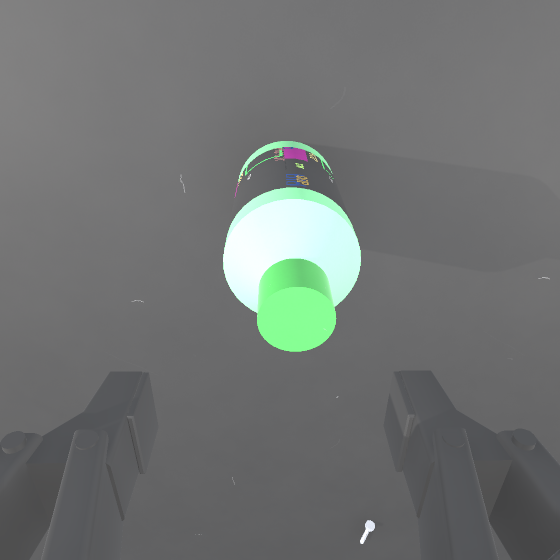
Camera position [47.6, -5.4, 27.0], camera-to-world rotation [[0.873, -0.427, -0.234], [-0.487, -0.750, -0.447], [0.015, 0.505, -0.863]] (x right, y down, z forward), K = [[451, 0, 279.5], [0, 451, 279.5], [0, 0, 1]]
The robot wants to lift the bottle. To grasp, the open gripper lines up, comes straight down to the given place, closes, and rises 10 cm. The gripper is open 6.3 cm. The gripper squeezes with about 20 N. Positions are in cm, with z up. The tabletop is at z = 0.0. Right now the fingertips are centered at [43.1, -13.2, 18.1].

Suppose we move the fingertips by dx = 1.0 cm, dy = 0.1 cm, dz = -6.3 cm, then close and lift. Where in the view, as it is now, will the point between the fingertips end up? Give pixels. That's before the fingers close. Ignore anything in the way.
[293, 268]

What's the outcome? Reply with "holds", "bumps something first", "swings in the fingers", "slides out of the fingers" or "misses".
holds

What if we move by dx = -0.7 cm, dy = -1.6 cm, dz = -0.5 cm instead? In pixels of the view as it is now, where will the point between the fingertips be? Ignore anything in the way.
[278, 431]

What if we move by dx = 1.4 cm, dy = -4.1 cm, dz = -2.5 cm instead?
[364, 407]

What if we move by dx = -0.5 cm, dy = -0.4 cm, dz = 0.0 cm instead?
[263, 415]

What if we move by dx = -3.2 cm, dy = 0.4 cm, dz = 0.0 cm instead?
[167, 432]

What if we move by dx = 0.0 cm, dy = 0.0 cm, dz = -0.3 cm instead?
[271, 390]

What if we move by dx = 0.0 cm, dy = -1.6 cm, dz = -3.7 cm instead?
[293, 350]

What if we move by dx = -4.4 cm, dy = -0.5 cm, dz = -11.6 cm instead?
[202, 272]

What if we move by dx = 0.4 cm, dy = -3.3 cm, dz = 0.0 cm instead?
[337, 463]
